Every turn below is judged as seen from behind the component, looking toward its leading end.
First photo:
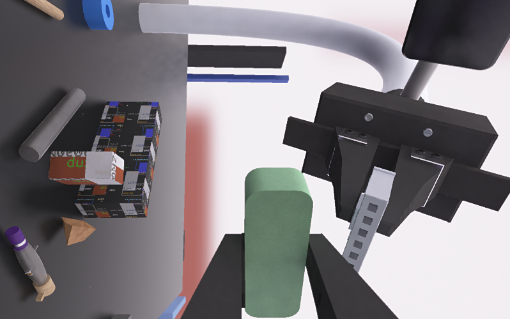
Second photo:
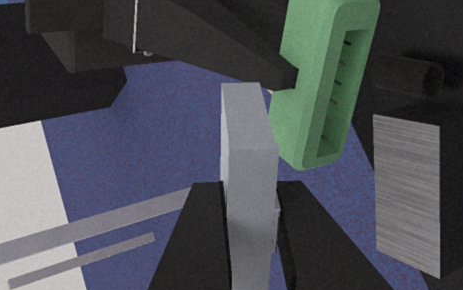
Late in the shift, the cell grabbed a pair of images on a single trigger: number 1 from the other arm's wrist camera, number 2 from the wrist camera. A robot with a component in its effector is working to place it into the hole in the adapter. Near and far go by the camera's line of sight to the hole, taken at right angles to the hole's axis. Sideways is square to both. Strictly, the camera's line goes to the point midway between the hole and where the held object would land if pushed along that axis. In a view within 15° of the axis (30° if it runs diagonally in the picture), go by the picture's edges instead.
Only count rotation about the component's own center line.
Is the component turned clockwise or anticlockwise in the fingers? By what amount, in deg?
0 deg
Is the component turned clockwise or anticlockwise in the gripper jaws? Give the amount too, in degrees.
0 deg
